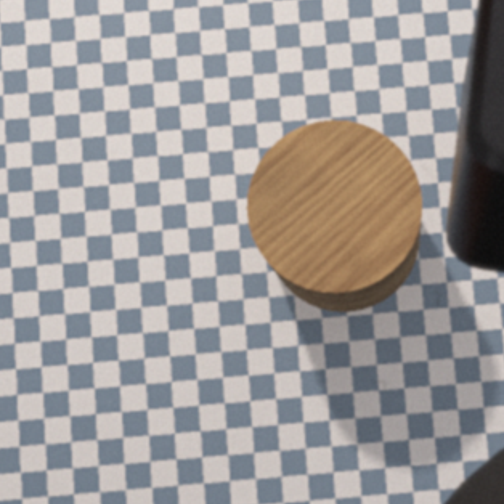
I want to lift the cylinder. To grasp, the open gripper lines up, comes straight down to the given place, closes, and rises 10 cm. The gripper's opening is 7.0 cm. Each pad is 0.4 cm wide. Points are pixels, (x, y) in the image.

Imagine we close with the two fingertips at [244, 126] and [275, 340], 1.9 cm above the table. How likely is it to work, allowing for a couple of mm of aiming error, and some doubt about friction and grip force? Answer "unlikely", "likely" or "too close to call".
unlikely
